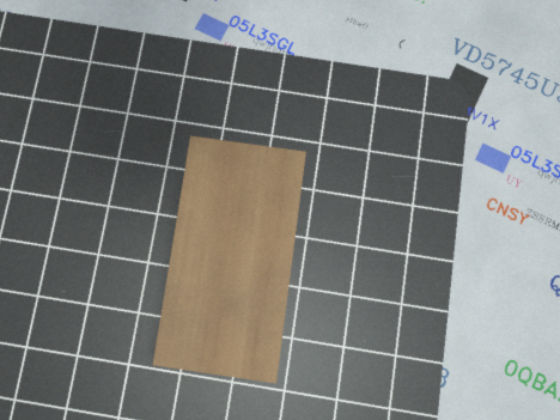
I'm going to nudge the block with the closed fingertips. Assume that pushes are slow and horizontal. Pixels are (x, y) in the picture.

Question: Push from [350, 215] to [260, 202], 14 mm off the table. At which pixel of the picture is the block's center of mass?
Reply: [231, 266]

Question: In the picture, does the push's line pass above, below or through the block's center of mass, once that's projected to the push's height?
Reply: Above it

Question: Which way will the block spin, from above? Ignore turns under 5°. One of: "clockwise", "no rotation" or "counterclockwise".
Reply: counterclockwise
